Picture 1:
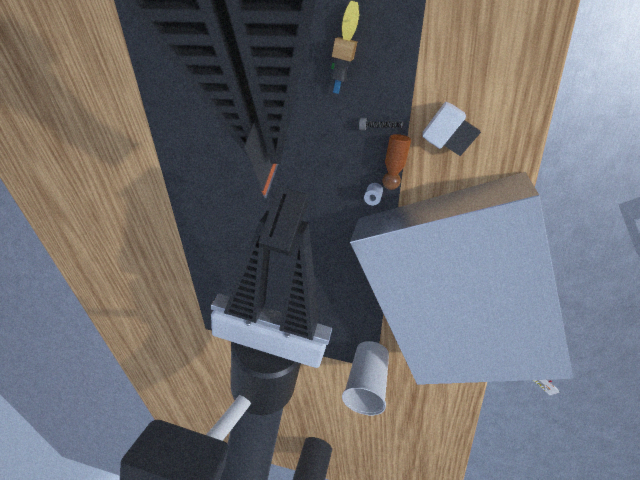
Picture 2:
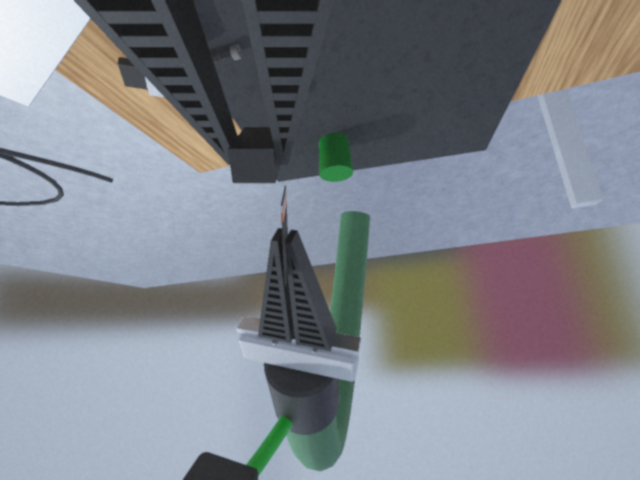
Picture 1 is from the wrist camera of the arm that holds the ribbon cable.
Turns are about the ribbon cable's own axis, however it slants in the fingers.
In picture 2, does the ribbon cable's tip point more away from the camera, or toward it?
toward
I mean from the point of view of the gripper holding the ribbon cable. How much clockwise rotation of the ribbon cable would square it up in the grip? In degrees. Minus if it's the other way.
-15
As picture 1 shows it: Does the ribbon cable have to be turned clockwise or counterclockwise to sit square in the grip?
counterclockwise
